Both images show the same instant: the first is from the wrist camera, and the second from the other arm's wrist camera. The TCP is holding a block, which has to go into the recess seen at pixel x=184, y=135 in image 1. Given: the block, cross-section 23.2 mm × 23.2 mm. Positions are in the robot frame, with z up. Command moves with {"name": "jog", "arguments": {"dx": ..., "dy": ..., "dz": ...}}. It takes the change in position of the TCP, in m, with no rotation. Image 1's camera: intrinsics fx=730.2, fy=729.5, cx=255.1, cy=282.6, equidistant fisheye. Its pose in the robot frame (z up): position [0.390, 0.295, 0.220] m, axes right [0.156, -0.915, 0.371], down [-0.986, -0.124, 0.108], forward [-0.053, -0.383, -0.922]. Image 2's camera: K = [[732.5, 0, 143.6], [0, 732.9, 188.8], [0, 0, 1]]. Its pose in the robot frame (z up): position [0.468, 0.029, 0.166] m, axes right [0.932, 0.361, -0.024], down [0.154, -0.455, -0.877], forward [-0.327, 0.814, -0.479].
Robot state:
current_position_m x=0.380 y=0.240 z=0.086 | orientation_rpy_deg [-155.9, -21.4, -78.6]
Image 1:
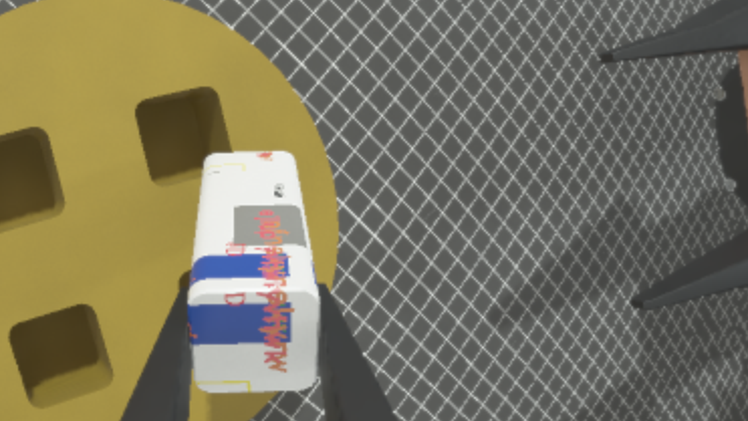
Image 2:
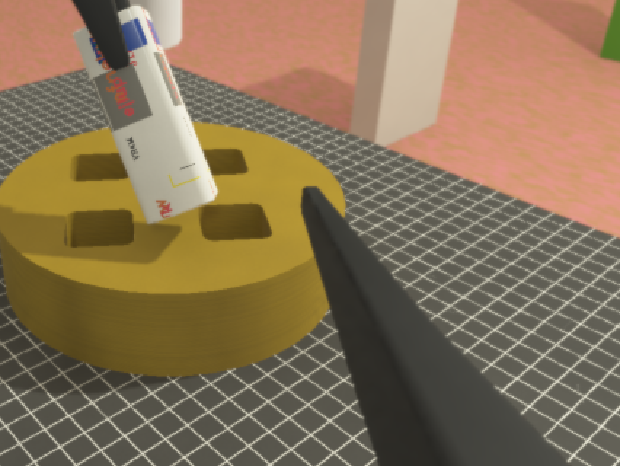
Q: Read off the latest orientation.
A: [-155.9, -21.4, -78.6]
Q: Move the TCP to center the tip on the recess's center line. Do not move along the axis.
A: {"name": "jog", "arguments": {"dx": 0.013, "dy": 0.016, "dz": 0.000}}
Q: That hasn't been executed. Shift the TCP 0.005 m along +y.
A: {"name": "jog", "arguments": {"dx": 0.000, "dy": 0.005, "dz": 0.000}}
